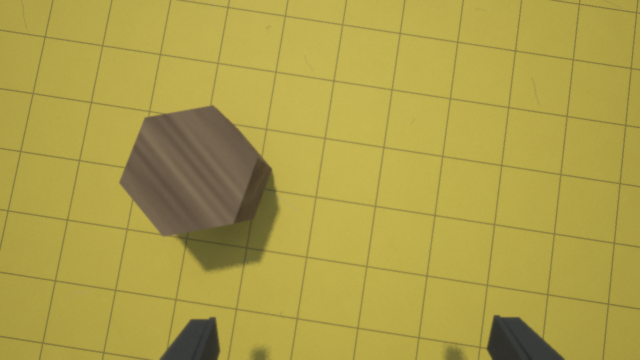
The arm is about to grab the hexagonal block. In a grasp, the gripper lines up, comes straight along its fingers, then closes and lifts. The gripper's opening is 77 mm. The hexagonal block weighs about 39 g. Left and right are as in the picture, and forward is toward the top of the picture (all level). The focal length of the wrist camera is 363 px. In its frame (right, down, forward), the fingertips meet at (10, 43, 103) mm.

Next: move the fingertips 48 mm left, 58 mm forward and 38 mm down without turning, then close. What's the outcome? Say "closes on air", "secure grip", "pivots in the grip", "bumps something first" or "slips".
secure grip
